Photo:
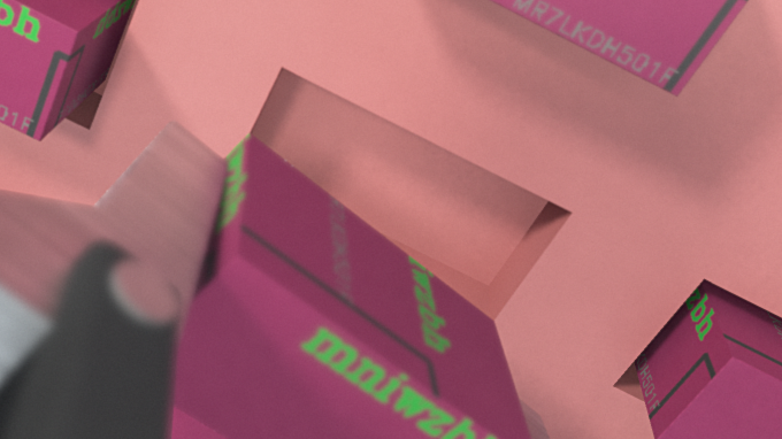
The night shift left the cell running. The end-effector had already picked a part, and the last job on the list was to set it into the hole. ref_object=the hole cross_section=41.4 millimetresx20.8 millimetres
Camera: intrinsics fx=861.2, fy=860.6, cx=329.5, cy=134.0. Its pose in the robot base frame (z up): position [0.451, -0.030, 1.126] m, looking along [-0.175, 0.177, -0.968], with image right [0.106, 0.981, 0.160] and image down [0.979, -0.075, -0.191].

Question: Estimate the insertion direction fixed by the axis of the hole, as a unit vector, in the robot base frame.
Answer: [-0.55, 0.33, -0.77]
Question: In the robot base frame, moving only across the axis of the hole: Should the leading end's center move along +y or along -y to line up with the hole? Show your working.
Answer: Move right ≈ 5.3 mm, along [0.32, 0.93, 0.18]
Move to the far side ≈ 1.1 mm, along [0.77, -0.15, -0.62]
y: 5.3 × 0.93 + 1.1 × -0.15 = 4.8 mm
So: +y
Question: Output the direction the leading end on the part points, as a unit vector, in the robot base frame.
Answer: [-0.61, 0.15, -0.78]
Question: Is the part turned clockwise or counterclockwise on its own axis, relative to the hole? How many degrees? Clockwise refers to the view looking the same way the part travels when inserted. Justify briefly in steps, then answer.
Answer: Across its leading end, its midline runs from [282, 320] to [380, 232]
Matched to the hole, that would run from [300, 328] to [361, 222]
So it's rolled about 17° clockwise
So: 17° clockwise
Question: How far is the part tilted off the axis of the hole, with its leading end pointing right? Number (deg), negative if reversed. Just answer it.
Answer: -11
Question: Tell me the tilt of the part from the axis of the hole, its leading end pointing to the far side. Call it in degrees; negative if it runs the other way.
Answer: -1
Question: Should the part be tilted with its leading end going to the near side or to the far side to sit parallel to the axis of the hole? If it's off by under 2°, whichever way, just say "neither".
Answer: neither
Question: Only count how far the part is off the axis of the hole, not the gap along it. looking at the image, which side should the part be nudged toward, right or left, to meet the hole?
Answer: right
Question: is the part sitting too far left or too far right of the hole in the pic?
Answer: too far left
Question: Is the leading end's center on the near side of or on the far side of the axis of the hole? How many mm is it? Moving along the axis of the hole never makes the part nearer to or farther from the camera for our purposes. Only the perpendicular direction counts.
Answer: 1.1 mm to the near side
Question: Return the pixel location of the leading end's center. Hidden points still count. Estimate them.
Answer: [330, 277]
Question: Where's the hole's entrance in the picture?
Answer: [391, 203]
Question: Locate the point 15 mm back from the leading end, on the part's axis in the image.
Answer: [336, 374]
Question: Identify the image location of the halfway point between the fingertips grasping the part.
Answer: [330, 318]
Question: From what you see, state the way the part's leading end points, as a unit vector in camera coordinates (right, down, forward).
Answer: [-0.04, -0.46, 0.89]
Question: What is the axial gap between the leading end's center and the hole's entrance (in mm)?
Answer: 21.1
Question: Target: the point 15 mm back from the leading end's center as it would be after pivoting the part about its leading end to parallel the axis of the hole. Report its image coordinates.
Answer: [306, 367]
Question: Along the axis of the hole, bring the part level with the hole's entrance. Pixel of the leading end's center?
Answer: [353, 187]
